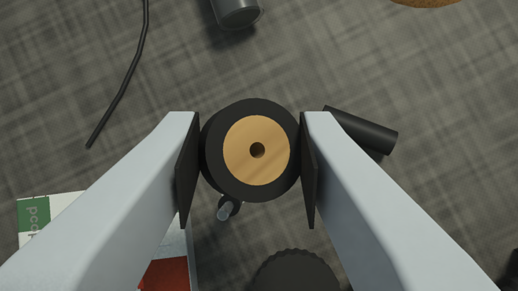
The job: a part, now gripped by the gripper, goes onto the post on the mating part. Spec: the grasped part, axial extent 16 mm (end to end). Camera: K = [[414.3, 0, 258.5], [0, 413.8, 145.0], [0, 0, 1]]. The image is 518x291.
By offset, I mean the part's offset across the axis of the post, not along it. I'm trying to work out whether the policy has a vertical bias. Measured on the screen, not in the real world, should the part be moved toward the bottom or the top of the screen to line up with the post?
Bottom
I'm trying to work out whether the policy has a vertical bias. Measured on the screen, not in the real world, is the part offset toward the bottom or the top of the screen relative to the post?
Top
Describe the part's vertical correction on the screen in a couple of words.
Move it down
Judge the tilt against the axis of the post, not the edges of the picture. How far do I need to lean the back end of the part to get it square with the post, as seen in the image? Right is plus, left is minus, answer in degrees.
-18.1°
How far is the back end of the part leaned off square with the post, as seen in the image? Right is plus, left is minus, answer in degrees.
18.1°
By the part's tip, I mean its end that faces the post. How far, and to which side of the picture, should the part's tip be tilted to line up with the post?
18.1° to the right
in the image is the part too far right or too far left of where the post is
too far right
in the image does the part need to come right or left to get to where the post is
left
